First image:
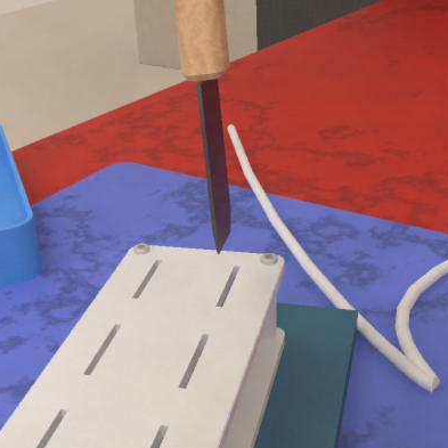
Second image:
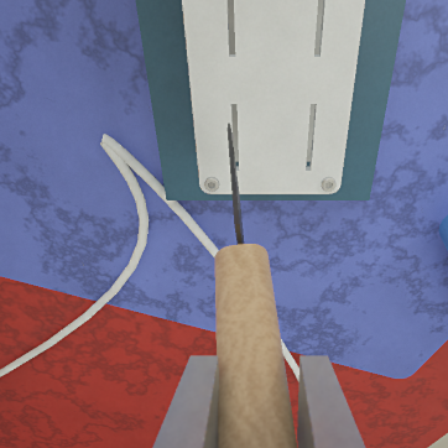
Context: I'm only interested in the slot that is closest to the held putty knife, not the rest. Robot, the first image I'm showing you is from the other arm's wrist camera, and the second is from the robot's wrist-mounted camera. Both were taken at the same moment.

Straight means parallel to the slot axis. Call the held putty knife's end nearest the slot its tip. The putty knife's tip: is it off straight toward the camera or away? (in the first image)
Toward, by 8°.

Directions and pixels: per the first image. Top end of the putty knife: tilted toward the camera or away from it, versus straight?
Away

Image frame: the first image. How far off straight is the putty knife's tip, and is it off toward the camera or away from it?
8°, toward the camera

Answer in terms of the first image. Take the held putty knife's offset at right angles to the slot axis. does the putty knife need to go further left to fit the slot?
no

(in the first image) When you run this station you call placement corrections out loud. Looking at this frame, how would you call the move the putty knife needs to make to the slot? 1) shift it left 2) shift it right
2

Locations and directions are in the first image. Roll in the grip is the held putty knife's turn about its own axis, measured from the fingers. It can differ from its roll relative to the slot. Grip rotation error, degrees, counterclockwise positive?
+4°

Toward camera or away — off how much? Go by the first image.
3 mm toward the camera.

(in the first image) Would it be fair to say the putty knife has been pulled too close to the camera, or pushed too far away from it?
pulled

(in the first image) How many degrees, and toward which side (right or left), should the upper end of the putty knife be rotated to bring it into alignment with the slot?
3° to the right

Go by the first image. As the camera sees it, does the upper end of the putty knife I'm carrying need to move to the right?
Yes

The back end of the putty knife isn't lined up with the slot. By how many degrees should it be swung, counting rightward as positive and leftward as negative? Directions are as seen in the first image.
+3°

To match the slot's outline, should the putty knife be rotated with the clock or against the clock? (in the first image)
with
